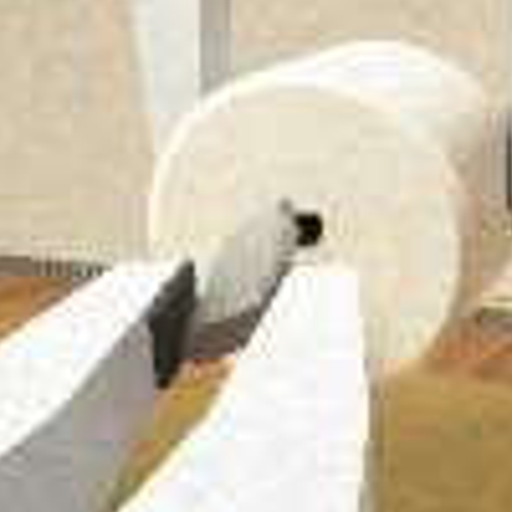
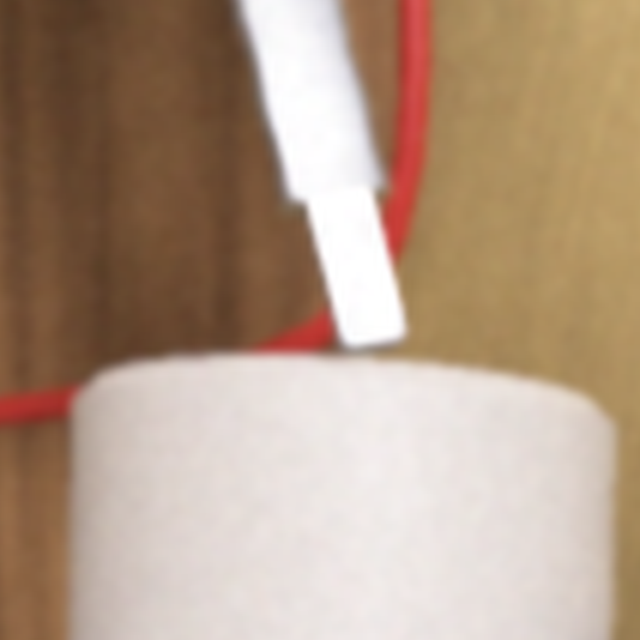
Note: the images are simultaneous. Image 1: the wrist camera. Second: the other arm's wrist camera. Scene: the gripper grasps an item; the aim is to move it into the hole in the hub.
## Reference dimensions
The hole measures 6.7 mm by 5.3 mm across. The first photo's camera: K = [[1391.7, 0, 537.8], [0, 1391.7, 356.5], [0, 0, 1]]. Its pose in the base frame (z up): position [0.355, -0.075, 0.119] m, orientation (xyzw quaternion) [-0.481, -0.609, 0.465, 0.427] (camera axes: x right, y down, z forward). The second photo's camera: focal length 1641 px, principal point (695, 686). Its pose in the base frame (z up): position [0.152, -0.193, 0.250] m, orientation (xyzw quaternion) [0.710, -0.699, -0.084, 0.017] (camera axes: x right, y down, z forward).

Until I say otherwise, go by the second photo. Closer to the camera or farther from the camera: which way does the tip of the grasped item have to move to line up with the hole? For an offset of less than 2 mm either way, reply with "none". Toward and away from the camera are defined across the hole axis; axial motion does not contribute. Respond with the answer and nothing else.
farther

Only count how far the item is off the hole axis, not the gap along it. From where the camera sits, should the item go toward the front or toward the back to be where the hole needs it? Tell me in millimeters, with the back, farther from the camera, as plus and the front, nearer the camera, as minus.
+3.7 mm

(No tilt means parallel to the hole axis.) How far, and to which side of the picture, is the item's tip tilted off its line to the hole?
14.8° to the right

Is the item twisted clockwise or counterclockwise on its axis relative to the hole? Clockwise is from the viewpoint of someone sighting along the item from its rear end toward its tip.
counterclockwise

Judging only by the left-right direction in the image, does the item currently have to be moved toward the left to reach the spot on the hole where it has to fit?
Yes

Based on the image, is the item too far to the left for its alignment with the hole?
No

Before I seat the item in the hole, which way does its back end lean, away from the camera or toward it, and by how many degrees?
Away from the camera, by 5.7 degrees.

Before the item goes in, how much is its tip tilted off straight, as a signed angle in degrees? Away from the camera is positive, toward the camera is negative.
-5.7°
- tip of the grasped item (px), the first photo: (270, 212)
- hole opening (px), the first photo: (301, 226)
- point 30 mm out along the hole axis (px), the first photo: (222, 279)
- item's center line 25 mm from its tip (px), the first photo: (253, 260)
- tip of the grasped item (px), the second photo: (372, 345)
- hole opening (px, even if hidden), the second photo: (349, 397)
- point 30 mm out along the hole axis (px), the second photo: (354, 85)
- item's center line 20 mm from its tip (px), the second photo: (321, 143)
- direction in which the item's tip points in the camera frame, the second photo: [0.25, 0.97, -0.03]
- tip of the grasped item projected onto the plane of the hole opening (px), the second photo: (372, 392)
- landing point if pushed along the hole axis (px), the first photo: (281, 205)
